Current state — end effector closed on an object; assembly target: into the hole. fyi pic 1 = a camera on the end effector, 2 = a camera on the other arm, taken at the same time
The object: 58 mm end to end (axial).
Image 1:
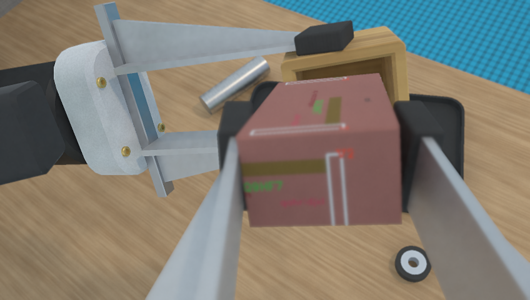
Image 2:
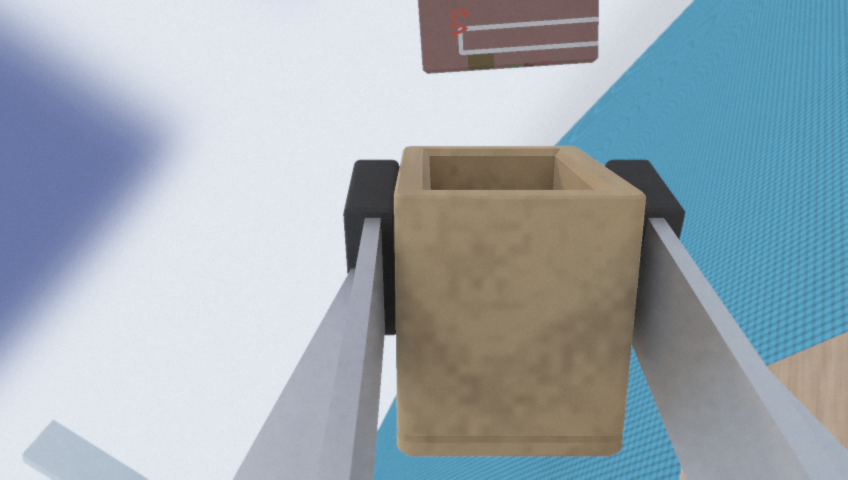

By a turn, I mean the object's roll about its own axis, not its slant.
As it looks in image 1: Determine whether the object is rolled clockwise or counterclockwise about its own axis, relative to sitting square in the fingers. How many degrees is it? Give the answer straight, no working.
7° counterclockwise
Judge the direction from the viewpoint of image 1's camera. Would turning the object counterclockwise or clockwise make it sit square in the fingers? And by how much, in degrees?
7° clockwise
